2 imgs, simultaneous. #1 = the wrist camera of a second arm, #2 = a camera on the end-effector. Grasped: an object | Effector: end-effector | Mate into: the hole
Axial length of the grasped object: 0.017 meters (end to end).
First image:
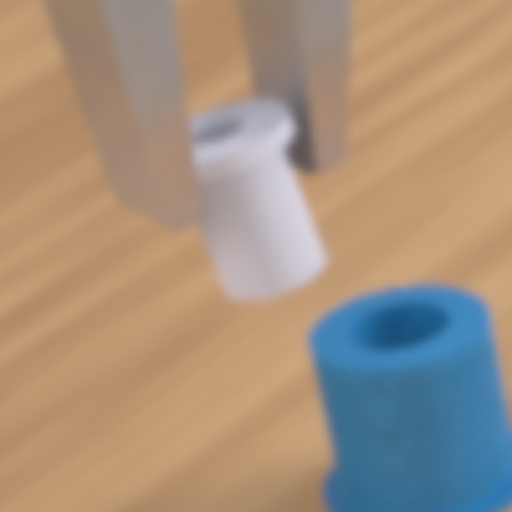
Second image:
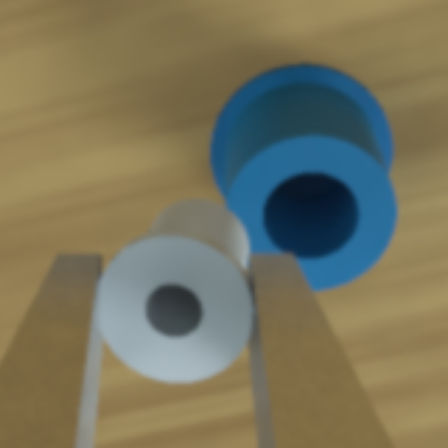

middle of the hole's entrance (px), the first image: (399, 326)
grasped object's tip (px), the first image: (275, 274)
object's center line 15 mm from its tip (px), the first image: (224, 147)
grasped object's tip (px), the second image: (197, 247)
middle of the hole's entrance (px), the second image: (310, 216)
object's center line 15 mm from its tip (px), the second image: (176, 303)
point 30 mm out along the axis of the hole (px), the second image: (332, 356)
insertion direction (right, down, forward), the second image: [0.03, -0.43, 0.90]
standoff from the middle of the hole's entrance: 11 mm
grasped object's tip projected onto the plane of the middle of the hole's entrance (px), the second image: (200, 202)
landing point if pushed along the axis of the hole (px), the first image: (296, 369)
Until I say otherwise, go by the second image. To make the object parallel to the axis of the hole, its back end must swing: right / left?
right
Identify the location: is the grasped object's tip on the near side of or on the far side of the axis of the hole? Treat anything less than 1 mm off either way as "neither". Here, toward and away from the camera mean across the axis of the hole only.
near side
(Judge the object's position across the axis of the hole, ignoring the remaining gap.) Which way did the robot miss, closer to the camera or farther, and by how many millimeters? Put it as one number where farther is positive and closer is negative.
-3 mm
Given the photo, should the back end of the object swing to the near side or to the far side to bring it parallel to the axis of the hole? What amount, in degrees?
far side, 7 degrees
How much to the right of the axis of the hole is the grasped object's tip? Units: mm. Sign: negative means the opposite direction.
-13
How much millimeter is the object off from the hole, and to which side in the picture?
13 mm to the left
